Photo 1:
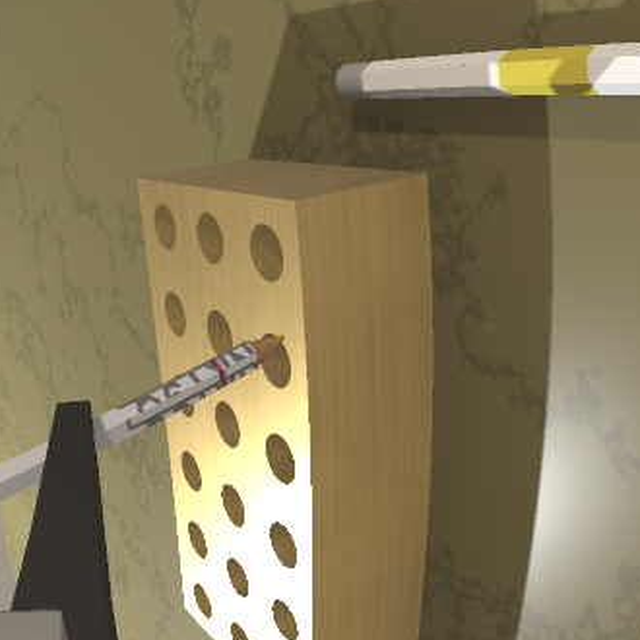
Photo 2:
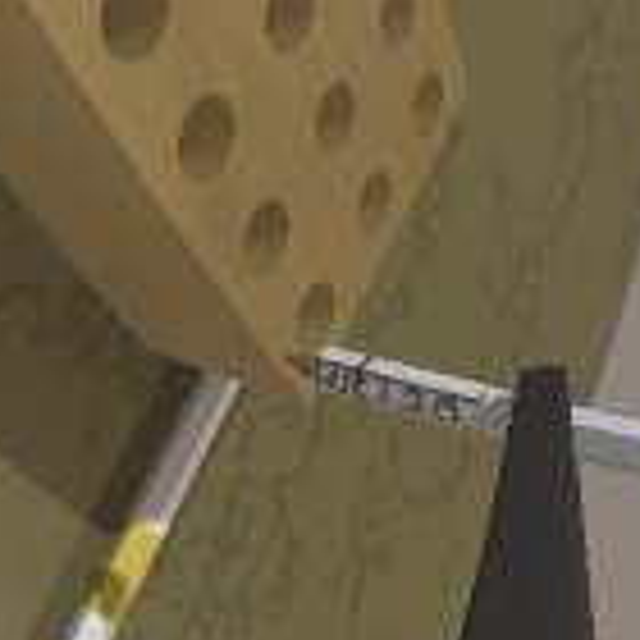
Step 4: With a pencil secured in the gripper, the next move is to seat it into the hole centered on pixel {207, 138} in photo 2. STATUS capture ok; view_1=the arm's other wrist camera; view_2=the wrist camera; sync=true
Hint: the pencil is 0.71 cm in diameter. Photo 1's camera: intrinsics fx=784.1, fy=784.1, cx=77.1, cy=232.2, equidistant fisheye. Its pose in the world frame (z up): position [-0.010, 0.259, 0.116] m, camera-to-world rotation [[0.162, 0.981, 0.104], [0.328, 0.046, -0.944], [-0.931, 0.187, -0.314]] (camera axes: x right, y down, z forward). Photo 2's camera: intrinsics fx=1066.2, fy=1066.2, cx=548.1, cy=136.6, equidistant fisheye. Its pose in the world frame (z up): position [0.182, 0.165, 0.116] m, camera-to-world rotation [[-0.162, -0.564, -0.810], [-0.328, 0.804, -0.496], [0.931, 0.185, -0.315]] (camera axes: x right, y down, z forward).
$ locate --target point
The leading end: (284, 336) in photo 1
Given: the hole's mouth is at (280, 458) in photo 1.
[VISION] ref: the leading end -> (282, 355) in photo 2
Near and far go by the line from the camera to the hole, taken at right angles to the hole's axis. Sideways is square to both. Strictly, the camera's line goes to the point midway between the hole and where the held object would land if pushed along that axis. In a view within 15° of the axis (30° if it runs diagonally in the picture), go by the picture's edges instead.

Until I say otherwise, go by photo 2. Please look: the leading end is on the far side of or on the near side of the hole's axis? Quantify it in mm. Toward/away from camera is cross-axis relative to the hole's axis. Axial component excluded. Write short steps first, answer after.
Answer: Photo 2: leading end at (282, 355), hole at (207, 138)
Photo 1: leading end at (284, 336), hole at (280, 458)
Let g be the gap along the axis, d the offset away from photo 2's camera, and s the offset downward in photo 2
s ≈ 28.5 mm
In photo 2 it looks 19.3 mm out along the axis: 0.81 g + 0.59 d - 0.07 s = 19.3
In photo 1 it looks -23.5 mm across the axis (down is positive): -0.99 d + 0.13 s = -23.5
Solving: g = 6.3 mm, d = 27.5 mm
So: 27.5 mm to the far side
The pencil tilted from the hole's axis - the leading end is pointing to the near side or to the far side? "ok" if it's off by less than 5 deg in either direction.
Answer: far side
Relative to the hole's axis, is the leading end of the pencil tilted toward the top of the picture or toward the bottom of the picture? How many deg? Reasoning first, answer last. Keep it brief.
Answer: Leading end at (282, 355)
50 mm back along its center line: (554, 428)
If it were straight, that would be at (573, 443)
The difference has a component of 16.1 px toward the top of the picture
At about 6.98 px/mm, that's 16.1 / 6.98 = 2.3 mm
Its tail end leans asin(2.3 / 50) = 3° that way, so its leading end points toward the bottom of the picture
So: 3 deg down
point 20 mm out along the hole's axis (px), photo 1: (208, 484)
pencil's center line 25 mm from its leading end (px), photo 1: (185, 390)
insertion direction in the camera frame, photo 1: [0.93, -0.19, 0.31]
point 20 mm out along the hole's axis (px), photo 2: (323, 166)
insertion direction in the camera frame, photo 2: [-0.93, -0.19, 0.31]
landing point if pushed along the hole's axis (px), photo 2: (251, 345)
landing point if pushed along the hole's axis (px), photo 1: (308, 329)
